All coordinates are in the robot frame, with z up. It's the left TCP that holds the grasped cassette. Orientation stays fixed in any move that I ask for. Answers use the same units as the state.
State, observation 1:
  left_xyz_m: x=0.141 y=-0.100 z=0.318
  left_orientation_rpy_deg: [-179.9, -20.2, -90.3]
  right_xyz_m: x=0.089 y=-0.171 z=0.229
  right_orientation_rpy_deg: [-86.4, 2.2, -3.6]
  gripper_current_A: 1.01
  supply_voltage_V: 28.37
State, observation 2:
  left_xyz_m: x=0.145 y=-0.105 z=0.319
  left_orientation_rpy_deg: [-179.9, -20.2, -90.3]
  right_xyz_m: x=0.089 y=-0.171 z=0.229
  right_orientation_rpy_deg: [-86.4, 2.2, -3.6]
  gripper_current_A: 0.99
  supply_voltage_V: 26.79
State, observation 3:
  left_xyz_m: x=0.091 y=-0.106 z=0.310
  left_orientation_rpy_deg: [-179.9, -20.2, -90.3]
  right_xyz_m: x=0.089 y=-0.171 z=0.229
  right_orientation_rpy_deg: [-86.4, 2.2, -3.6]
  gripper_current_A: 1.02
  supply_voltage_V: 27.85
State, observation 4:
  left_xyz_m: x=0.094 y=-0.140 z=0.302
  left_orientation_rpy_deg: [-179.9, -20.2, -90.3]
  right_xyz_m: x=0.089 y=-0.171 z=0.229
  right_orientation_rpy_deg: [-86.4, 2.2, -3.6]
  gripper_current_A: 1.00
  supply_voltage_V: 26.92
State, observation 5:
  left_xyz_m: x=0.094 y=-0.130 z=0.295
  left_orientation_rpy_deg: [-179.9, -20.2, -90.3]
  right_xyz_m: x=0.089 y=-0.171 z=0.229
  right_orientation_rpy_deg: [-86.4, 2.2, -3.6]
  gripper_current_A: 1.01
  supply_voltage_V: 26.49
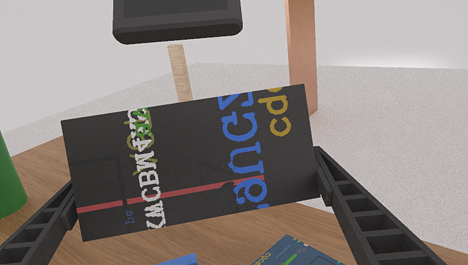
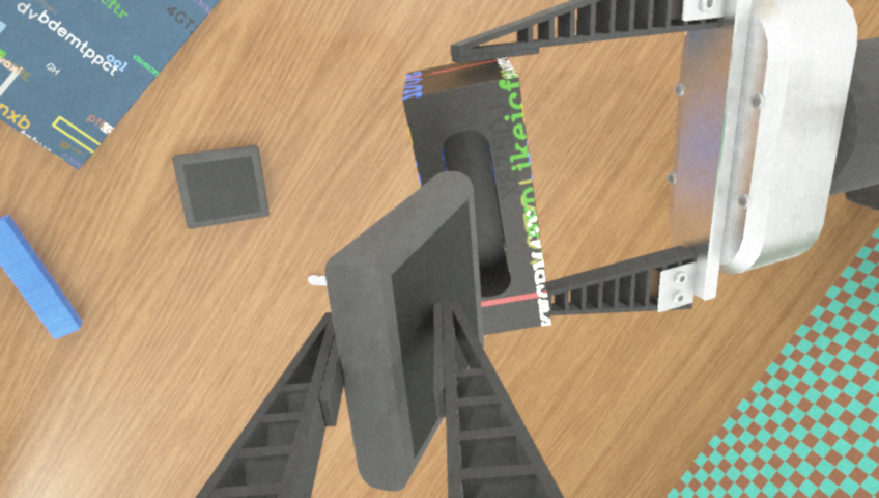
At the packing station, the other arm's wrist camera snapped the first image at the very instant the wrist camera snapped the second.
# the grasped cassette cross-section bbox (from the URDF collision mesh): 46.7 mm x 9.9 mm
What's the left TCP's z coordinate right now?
0.295
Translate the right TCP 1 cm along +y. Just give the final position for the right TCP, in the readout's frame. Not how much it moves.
x=0.089 y=-0.161 z=0.229
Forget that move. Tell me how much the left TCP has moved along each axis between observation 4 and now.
x=0.000 y=0.010 z=-0.007
